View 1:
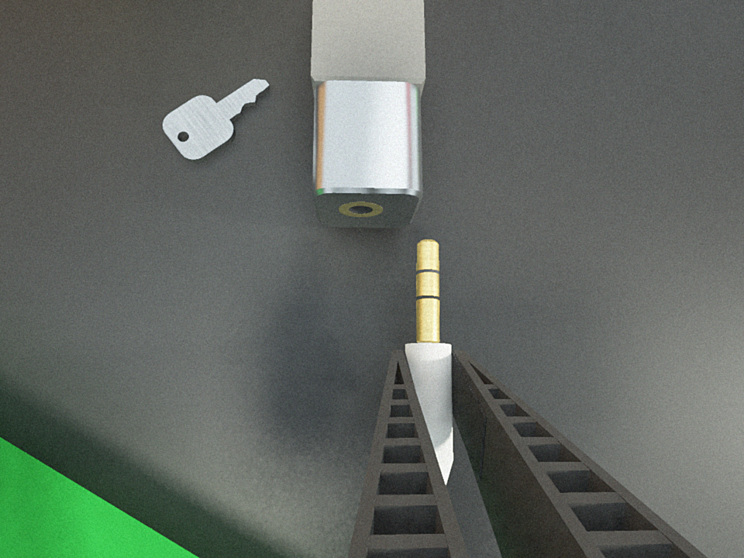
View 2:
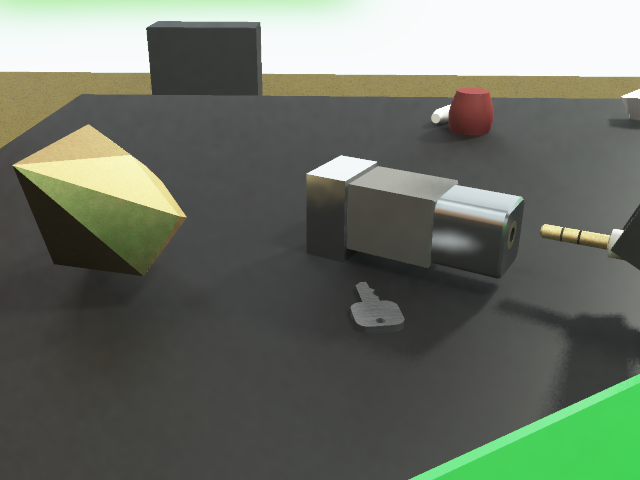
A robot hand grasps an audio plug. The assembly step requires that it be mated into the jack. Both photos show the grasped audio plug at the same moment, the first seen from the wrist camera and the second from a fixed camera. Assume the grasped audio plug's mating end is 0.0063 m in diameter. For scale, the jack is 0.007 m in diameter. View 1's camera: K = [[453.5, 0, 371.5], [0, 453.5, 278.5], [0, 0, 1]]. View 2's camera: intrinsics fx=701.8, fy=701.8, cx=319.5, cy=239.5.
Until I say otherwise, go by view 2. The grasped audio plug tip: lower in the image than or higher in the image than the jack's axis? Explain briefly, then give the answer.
Tip at (541, 230), jack at (512, 235)
Gap along the axis ≈ 8.3 mm
Pushed straight in, it lands at (523, 226)
Its miss has a component of 10.2 px up in the image
Scale that way ≈ 2.23 px/mm
Offset = 10.2 / 2.23 = 4.6 mm
Final answer: higher
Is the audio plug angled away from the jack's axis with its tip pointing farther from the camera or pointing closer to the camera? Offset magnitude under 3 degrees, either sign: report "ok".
ok
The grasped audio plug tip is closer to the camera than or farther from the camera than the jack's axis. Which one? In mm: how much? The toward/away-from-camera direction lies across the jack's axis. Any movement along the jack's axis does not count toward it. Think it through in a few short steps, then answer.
View 2: tip at (541, 230), jack at (512, 235)
View 1: tip at (427, 241), jack at (360, 209)
Let g be the gap along the axis, d the offset away from view 2's camera, and s the offset downward in view 2
s ≈ -4.6 mm
In view 2 it looks 12.3 mm out along the axis: 0.98 g + 0.21 d = 12.3
In view 1 it looks 19.6 mm across the axis (right is positive): 0.92 d - 0.4 s = 19.6
Solving: g = 8.4 mm, d = 19.3 mm
Final answer: farther, 19.3 mm
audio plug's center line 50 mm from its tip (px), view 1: (428, 420)
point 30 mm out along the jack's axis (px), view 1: (360, 313)
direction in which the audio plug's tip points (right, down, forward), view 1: [0.02, -0.97, 0.22]
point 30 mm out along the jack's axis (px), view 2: (583, 249)
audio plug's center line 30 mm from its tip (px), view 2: (611, 243)
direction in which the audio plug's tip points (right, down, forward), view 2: [-0.85, -0.19, 0.49]
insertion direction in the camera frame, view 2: [-0.87, -0.21, 0.46]
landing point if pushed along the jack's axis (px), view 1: (427, 214)
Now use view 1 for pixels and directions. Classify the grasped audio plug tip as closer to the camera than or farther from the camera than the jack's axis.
farther
